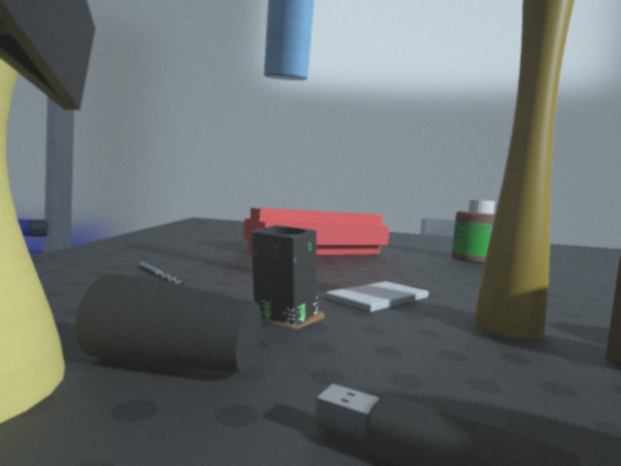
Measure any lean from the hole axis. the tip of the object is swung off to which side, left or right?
left
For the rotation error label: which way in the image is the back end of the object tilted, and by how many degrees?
Right, 5°
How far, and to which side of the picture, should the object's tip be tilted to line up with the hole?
5° to the right
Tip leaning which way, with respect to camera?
Away from the camera.
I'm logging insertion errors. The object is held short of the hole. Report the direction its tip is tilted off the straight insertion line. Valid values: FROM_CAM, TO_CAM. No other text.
FROM_CAM
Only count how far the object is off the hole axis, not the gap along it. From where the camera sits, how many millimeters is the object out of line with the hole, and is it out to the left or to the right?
1.5 mm, to the right
